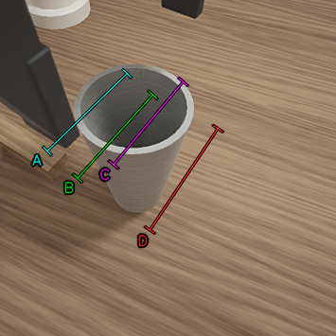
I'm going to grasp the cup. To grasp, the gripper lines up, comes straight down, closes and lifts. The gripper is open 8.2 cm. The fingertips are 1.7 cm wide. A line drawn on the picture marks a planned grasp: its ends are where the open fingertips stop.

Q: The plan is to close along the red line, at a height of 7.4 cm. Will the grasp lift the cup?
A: No.
